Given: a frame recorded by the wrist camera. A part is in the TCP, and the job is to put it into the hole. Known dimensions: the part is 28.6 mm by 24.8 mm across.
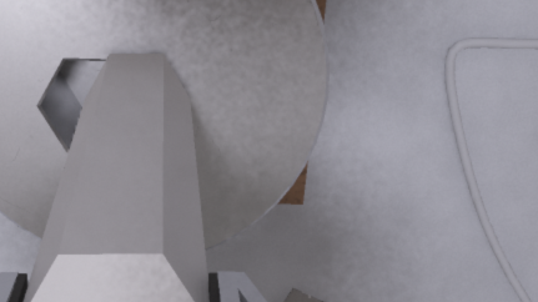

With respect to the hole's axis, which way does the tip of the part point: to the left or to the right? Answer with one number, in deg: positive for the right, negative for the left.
0

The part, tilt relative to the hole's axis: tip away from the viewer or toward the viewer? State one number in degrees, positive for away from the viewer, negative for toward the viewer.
1

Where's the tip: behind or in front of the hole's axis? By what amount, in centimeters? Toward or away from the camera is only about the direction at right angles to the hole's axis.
0.6 cm in front

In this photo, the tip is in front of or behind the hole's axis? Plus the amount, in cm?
0.6 cm in front

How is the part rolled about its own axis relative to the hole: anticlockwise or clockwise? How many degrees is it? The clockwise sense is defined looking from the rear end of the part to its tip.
2° anticlockwise

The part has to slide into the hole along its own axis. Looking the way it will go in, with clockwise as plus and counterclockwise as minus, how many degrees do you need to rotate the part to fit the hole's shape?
+2°
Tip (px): (137, 99)
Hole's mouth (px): (93, 107)
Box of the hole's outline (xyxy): [42, 61, 143, 151]
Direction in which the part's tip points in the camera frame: [-0.02, -0.46, 0.89]
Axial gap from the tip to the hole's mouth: 0.2 cm
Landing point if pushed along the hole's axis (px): (137, 97)
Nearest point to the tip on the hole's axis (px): (92, 109)
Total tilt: 1°
